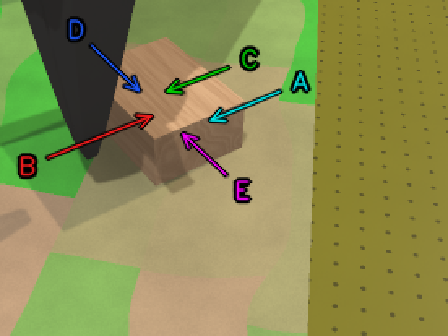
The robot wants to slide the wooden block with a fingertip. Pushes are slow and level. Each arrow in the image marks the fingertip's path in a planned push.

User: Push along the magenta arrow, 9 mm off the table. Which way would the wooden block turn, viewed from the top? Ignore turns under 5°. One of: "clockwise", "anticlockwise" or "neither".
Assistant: neither
